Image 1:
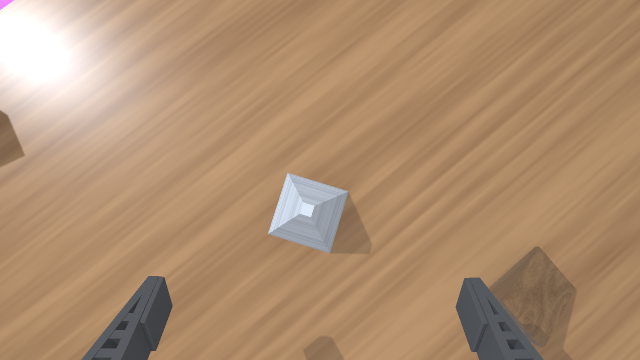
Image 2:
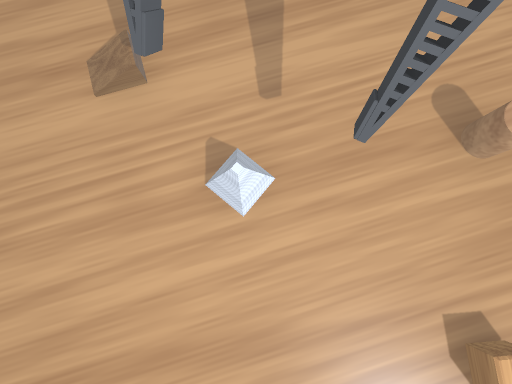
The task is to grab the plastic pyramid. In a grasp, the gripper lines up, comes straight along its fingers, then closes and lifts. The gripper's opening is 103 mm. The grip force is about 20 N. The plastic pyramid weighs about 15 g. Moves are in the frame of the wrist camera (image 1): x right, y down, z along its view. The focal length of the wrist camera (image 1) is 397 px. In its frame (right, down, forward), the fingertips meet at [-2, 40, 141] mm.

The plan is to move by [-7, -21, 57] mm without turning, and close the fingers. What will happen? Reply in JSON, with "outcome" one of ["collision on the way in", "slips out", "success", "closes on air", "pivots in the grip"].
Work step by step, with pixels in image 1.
Open fingertips: [198, 216] and [405, 217]
Their height above the table: 13 mm
Way in: clear.
The fingers overlap it by 15 mm from their tips.
Width at the pads: 27 mm
Once gripped, the pads press on it about 25° from head-on.
Weight: about 15 g
Center of mass: [308, 211]
The pads can hold that.
Answer: {"outcome": "success"}
